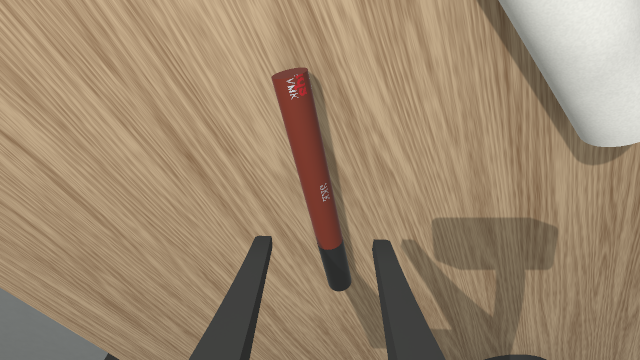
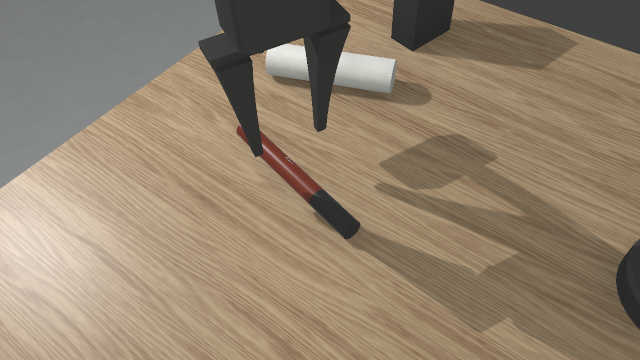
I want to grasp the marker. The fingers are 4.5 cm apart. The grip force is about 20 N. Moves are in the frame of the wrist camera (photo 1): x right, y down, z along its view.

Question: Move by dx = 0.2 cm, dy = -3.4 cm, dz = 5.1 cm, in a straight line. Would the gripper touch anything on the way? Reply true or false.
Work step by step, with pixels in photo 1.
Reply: Path of the gripper's tip: (322, 242) to (324, 169)
Height above the table: 4.3 cm to -1.9 cm
After 4.4 cm, a finger hits the table at (284, 180).
Answer: true
